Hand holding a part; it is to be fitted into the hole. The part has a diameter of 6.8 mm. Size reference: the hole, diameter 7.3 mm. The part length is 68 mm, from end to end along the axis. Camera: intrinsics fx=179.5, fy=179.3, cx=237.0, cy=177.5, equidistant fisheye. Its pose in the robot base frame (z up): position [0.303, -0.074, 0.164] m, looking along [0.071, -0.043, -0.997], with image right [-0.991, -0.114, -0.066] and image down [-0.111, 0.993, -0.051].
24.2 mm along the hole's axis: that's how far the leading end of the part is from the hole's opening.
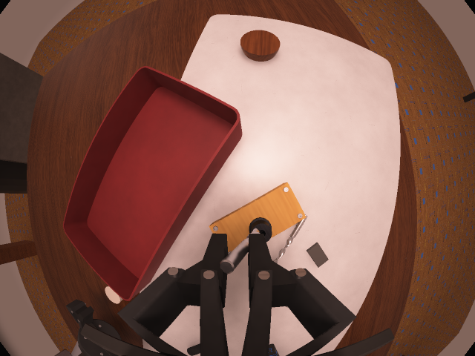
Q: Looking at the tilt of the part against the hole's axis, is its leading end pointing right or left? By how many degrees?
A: Right, 13.5 degrees
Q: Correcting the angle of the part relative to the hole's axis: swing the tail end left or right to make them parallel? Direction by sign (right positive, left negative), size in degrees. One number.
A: 13.5
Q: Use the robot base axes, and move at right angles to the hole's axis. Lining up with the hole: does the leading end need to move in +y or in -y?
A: +y
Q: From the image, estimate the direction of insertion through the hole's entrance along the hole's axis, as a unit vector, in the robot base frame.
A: [0.00, 0.00, -1.00]
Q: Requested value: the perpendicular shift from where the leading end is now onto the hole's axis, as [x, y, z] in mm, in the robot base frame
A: [-5.9, 7.3, 0.0]
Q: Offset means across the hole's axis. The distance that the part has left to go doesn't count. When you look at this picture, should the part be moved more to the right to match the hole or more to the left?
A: right
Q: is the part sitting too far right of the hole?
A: no
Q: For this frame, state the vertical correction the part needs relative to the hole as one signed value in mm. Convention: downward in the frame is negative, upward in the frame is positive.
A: -7.9 mm
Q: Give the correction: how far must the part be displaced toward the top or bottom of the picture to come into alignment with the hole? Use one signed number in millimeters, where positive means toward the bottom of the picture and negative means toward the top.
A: +7.9 mm
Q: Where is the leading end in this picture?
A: (257, 232)
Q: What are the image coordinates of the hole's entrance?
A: (261, 233)
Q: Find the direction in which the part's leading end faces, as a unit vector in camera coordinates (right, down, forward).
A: [0.30, 0.06, 0.95]
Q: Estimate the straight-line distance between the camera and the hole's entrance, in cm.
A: 16.6 cm
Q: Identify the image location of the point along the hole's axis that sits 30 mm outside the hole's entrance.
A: (264, 243)
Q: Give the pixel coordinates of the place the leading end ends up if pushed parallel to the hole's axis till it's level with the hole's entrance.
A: (256, 225)
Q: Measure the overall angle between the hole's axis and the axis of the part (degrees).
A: 13.5 degrees
